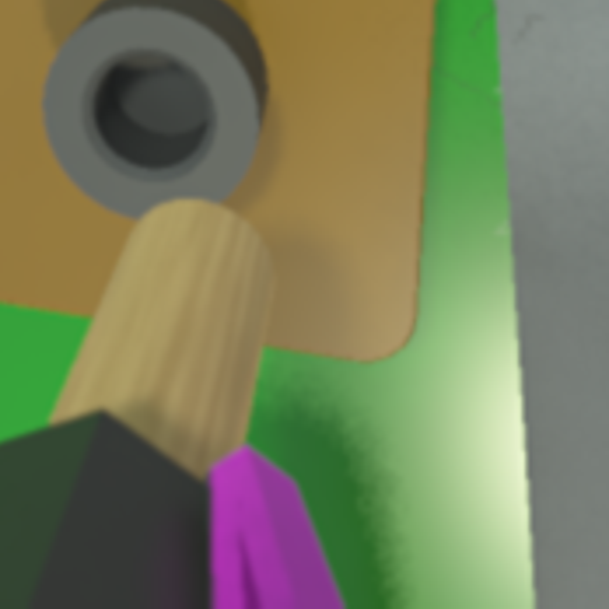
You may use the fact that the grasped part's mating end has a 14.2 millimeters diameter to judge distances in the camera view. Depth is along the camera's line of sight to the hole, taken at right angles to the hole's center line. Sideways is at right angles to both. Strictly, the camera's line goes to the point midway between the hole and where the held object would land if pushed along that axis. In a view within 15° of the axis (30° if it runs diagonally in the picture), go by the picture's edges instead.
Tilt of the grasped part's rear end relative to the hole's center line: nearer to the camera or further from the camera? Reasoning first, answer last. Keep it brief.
If it were straight, the grasped part would be seen about 28° from end-on
It's seen about 33° from end-on
Its rear end leans 33 - 28 = 5° further from the camera, so its tip points nearer to the camera
So: further
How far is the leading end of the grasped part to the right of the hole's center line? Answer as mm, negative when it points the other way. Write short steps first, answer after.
Tip at x=198, y=269, hole at x=148, y=115
Gap along the axis ≈ 31.6 mm
Pushed straight in, it lands at x=236, y=144
Its miss has a component of 93.2 px to the right
Scale that way ≈ 8.48 px/mm
Offset = 93.2 / 8.48 = 11.0 mm
So: 11.0
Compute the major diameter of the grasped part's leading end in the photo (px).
156
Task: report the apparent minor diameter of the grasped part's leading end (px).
132
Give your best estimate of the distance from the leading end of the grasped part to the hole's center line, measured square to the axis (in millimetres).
11.1
